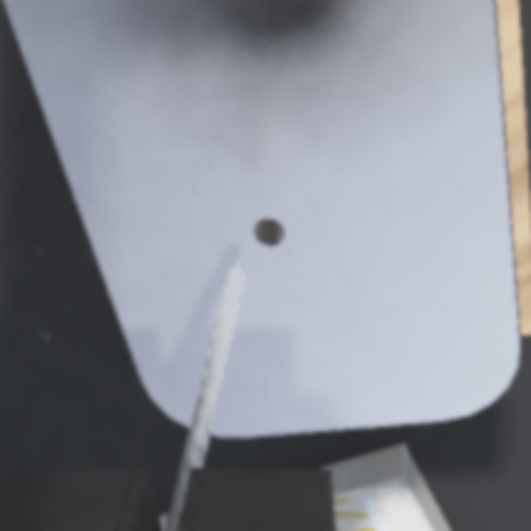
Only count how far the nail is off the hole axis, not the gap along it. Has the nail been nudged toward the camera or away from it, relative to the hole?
Toward it

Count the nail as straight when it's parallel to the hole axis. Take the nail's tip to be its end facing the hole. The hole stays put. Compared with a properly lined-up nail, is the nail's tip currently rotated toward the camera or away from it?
The tip is rotated 3° toward the camera.

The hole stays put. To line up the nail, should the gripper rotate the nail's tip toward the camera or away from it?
Rotate the tip 3° away from the camera.

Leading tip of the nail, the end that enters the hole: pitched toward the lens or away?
Toward the lens

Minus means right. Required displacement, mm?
-2.6 mm

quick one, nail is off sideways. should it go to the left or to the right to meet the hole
to the right
